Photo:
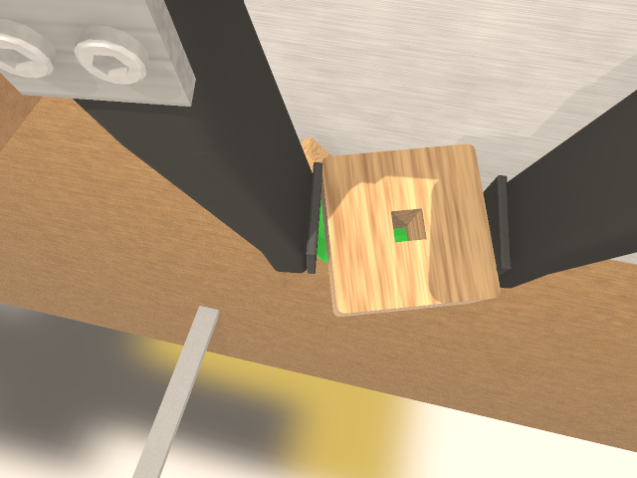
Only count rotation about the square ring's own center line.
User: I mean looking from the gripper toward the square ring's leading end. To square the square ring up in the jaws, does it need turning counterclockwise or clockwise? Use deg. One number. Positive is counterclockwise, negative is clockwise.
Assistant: -10
